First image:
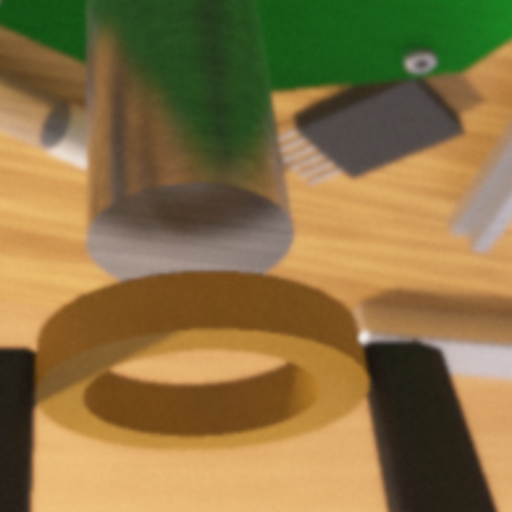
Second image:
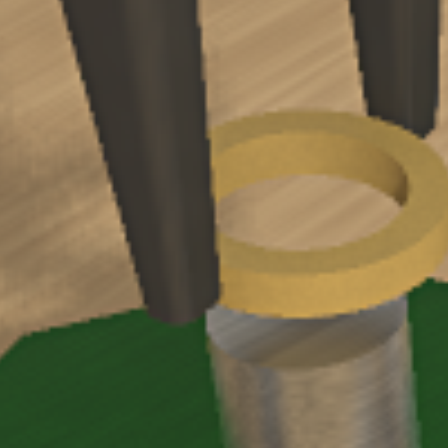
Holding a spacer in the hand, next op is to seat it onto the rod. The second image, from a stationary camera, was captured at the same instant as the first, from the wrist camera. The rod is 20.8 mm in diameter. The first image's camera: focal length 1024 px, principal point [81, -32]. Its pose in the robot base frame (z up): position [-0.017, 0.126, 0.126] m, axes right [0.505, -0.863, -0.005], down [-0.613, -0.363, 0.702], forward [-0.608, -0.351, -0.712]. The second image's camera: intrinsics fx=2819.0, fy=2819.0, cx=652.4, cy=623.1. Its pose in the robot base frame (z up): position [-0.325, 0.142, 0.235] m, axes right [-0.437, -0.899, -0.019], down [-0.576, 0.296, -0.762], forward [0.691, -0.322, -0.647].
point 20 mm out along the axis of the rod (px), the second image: [286, 142]
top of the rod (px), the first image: [189, 241]
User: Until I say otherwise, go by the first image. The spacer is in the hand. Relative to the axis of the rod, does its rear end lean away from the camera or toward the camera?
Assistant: away
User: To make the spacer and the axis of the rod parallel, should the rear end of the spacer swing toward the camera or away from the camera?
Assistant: toward
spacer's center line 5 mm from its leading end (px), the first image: [200, 395]
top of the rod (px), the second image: [306, 311]
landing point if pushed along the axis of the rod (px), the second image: [313, 314]
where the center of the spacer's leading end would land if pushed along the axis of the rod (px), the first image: [188, 246]
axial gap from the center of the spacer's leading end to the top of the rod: 10 mm
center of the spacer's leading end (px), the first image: [196, 340]
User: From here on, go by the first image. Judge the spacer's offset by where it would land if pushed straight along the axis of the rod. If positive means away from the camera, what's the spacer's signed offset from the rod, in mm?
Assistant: +1 mm
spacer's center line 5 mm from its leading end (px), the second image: [301, 190]
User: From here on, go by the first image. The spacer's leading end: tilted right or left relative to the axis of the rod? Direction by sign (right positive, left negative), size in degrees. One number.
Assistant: 0
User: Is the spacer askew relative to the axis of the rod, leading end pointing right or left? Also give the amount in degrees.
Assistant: 0 degrees
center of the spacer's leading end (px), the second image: [304, 232]
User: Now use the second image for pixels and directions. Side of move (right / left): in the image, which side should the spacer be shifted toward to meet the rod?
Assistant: Left
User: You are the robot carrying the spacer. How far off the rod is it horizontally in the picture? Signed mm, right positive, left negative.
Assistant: +1 mm
